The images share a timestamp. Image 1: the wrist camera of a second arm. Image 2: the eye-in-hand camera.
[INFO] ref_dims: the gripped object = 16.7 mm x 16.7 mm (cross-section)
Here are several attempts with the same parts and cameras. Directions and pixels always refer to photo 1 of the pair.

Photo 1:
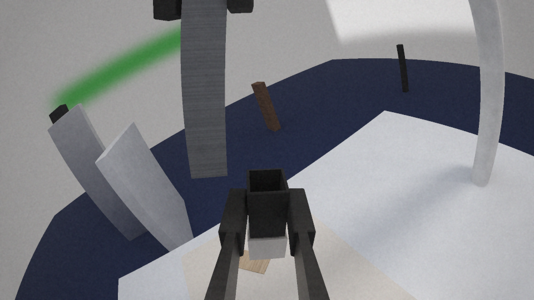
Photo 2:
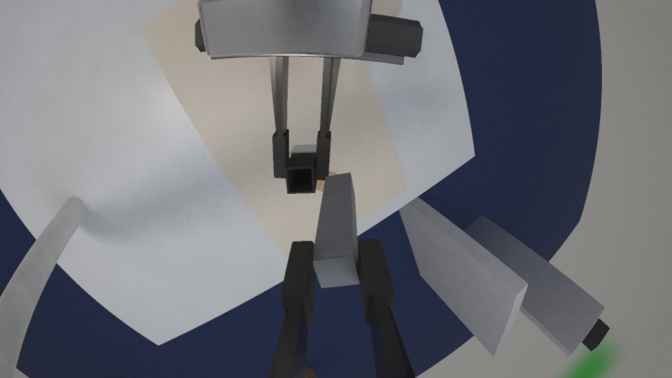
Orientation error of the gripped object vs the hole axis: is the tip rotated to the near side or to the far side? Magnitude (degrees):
4° to the near side
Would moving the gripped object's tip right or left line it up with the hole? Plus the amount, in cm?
2.8 cm right
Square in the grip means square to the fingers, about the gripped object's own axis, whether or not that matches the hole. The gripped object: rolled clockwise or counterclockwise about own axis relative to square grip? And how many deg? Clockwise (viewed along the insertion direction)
10° counterclockwise
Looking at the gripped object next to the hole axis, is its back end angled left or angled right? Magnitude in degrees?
3° right
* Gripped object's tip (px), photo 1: (209, 167)
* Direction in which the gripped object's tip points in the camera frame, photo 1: [-0.05, 0.90, 0.44]
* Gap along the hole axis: 0.8 cm

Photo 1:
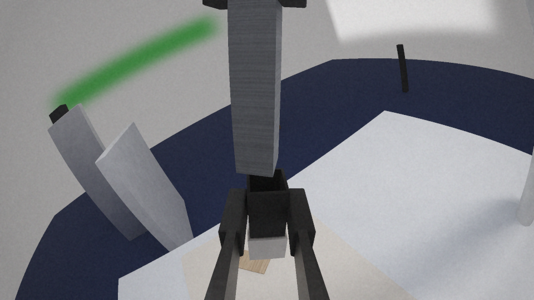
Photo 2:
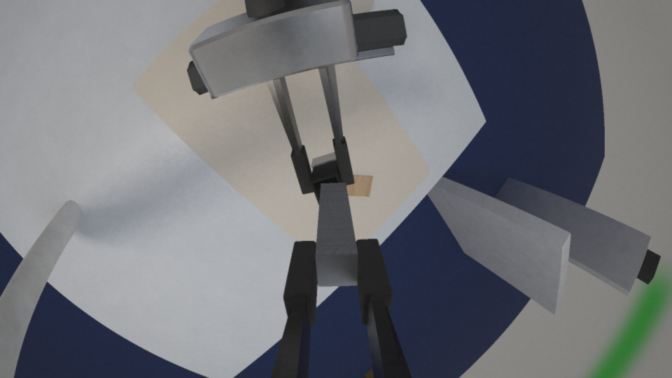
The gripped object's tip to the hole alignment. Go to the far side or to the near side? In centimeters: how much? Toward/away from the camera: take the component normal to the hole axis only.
0.0 cm
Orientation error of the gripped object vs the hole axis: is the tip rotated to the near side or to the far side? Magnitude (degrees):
0°
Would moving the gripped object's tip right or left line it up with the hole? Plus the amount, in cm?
0.4 cm right
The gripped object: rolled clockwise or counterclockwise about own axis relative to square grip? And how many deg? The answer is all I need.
0°
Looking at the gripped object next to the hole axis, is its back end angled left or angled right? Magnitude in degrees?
0°
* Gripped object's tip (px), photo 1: (258, 164)
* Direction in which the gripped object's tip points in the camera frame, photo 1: [-0.01, 0.86, 0.51]
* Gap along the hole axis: 0.9 cm

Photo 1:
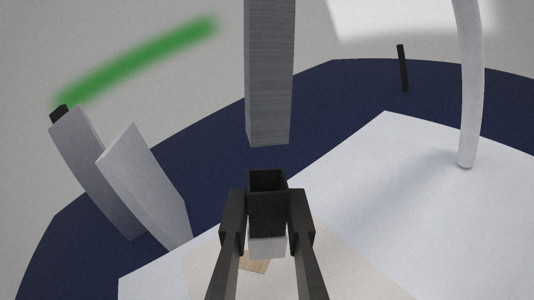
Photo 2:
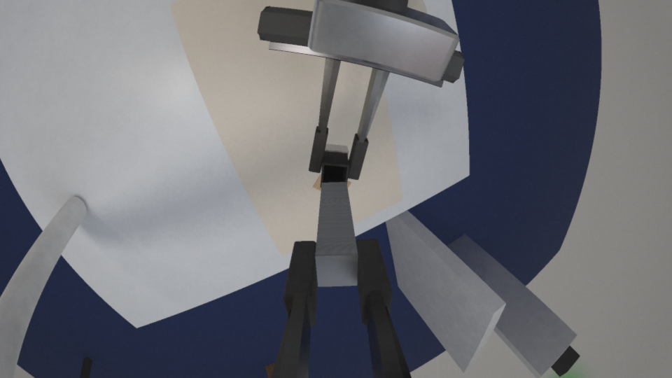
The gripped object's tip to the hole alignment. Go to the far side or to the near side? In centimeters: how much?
0.4 cm to the near side
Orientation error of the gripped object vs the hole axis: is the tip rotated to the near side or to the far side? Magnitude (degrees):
0°
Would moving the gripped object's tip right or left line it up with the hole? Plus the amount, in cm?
0.1 cm right
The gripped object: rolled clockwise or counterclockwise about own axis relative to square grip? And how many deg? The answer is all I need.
0°
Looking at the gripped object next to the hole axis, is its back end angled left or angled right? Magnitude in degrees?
0°
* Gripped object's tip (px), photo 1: (265, 136)
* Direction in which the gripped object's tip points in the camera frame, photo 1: [-0.01, 0.86, 0.51]
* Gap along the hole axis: 2.2 cm

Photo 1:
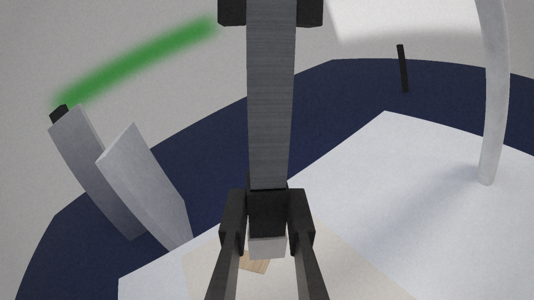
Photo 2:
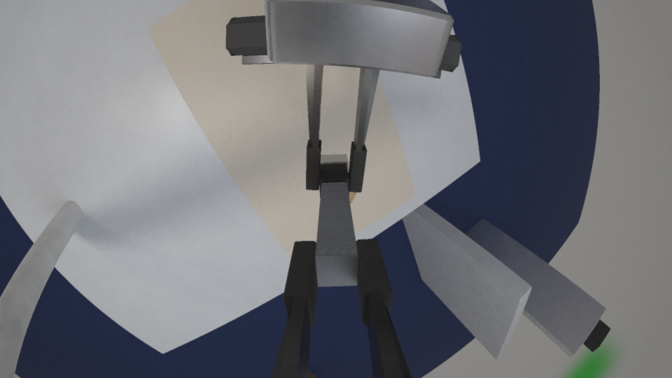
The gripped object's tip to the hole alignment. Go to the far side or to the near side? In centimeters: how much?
0.0 cm
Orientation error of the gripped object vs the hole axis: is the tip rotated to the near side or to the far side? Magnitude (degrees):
0°
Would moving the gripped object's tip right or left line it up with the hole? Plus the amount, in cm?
0.0 cm
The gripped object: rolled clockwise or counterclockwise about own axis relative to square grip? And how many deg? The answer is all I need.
0°
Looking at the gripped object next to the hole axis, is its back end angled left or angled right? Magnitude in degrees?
0°
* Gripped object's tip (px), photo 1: (266, 177)
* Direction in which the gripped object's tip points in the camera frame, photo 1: [-0.01, 0.86, 0.51]
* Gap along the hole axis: 0.1 cm

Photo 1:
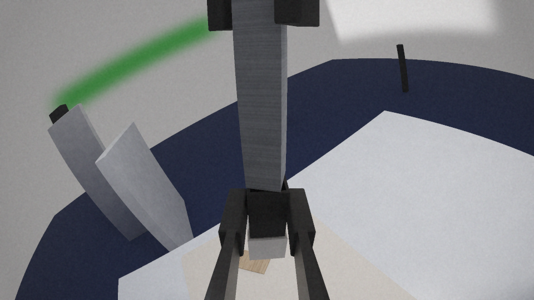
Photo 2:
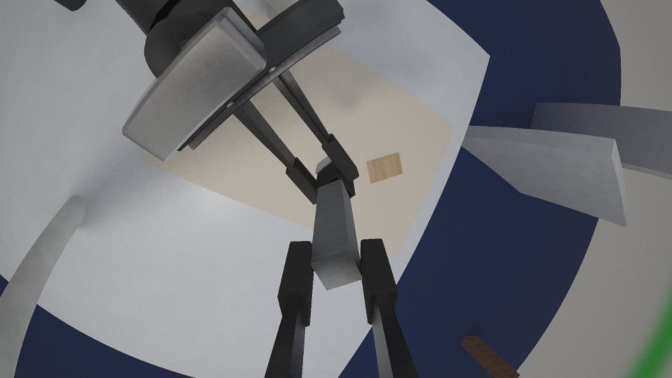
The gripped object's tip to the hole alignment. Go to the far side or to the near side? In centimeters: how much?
0.0 cm
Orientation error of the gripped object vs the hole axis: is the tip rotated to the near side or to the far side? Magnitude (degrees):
0°
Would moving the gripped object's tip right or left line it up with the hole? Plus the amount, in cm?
0.0 cm
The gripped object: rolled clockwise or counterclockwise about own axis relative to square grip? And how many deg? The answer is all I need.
21° counterclockwise
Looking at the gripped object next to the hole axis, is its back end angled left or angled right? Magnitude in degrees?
2° left
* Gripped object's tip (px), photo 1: (266, 179)
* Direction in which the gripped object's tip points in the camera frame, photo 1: [0.02, 0.86, 0.51]
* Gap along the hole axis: 0.1 cm

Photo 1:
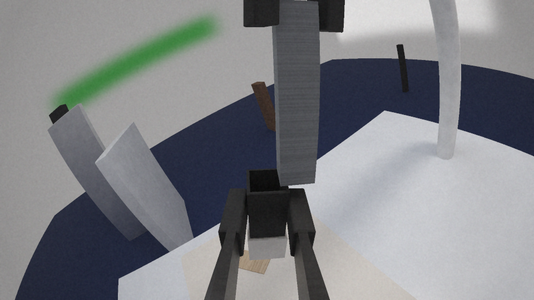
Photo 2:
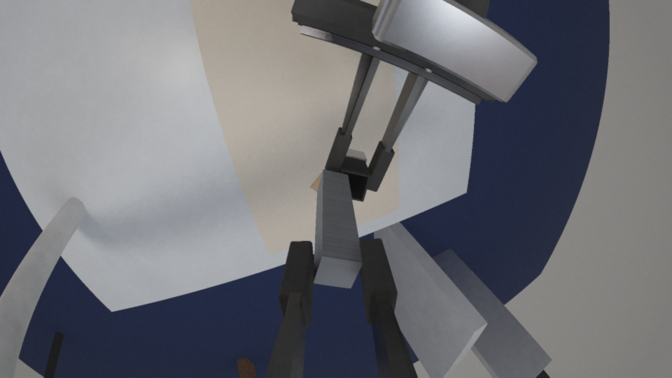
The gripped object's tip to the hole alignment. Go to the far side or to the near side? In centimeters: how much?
0.3 cm to the near side
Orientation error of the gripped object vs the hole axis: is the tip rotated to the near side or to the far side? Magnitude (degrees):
5° to the near side
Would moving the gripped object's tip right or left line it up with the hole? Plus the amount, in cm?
1.4 cm left
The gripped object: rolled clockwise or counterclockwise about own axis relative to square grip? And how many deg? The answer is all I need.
17° clockwise
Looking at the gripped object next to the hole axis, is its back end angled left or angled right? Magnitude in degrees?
4° left
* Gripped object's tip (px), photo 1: (294, 175)
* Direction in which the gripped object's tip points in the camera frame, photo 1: [0.04, 0.91, 0.42]
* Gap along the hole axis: 0.1 cm
